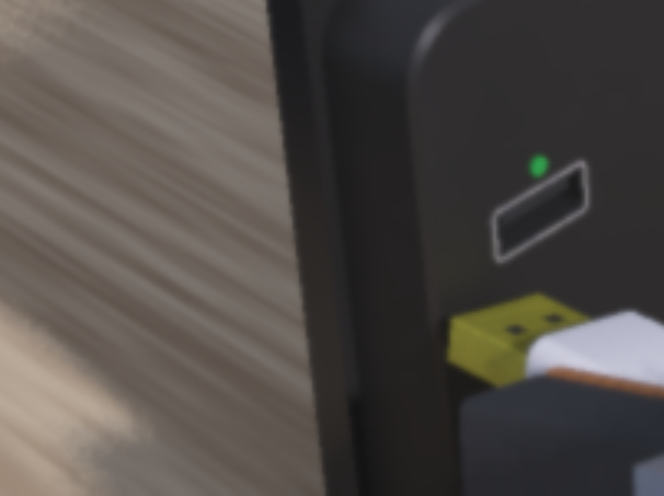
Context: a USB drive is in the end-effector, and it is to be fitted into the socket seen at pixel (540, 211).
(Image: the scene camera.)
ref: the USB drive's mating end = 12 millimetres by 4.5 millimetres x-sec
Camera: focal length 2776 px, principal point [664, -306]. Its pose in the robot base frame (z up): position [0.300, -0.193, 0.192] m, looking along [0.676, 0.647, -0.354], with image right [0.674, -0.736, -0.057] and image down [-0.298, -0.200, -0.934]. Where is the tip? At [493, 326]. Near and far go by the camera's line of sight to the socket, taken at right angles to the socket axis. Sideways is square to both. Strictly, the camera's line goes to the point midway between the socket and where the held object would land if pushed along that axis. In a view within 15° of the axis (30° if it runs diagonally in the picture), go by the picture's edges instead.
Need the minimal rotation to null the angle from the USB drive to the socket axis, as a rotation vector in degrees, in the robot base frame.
[1, 0, 1]
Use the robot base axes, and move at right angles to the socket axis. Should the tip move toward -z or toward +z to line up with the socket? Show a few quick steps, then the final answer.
Move toward the bottom of the picture ≈ -12.2 mm, along [-0.68, 0.00, -0.73]
Move further from the camera ≈ 2.4 mm, along [0.73, 0.00, -0.68]
z: -12.2 × -0.73 + 2.4 × -0.68 = 7.3 mm
Final answer: +z
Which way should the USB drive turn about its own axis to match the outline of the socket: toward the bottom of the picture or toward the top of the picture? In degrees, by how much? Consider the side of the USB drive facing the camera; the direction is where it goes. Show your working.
Across its tip, its midline runs from [490, 347] to [495, 304]
Matched to the socket, that would run from [495, 345] to [491, 306]
So it's rolled about 15° toward the top of the picture
Final answer: 15° down
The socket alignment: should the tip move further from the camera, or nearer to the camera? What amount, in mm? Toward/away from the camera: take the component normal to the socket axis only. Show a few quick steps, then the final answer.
Tip at [493, 326], socket at [540, 211]
Gap along the axis ≈ 2.6 mm
Pushed straight in, it lands at [474, 317]
Its miss has a component of 15.0 px nearer to the camera
Scale that way ≈ 6.29 px/mm
Offset = 15.0 / 6.29 = 2.4 mm
Final answer: 2.4 mm further
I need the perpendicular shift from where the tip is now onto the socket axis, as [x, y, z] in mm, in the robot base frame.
[10.1, 0.0, 7.3]
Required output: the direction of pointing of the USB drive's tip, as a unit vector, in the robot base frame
[0.02, 1.00, -0.02]
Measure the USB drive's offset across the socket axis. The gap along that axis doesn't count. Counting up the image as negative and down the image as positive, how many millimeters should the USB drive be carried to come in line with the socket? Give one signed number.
-12.2 mm
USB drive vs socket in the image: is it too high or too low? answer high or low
low
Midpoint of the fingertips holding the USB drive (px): [616, 393]
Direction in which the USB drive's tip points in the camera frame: [-0.72, -0.19, 0.67]
